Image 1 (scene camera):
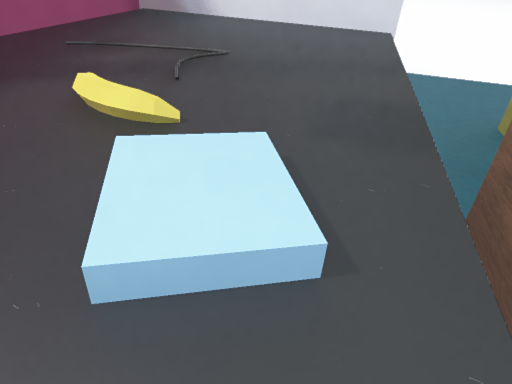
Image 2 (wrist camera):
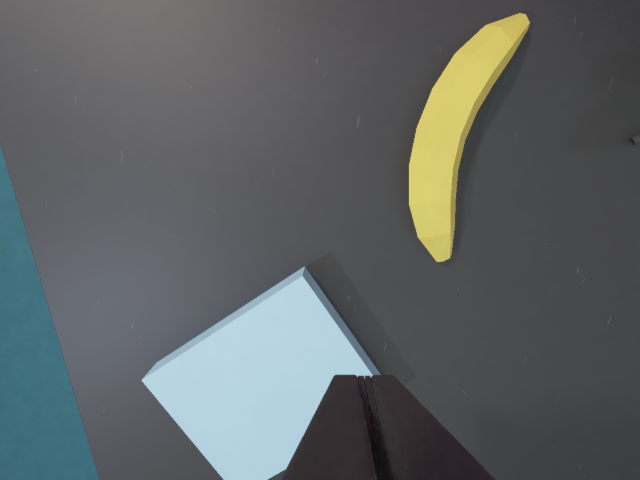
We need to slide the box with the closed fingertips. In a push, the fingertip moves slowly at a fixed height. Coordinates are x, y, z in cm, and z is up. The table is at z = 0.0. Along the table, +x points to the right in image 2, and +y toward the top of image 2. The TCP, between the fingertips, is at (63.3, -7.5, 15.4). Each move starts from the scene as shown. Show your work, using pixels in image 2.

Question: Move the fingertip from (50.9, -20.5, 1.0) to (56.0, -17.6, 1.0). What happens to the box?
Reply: Center of mass: (270, 383)
Path: (170, 434) to (238, 400)
Looking along the push, its line passes 0.1 cm right of the center of mass.
That leaves almost no lever to turn it.
Answer: It slides along with almost no turn.

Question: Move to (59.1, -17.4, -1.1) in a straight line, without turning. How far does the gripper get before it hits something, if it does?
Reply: Path of the gripper's tip: (363, 396) to (284, 382)
Height above the table: 15.4 cm to -1.1 cm
After 15.7 cm, a finger hits the box at (289, 374).
Answer: About 15.7 cm
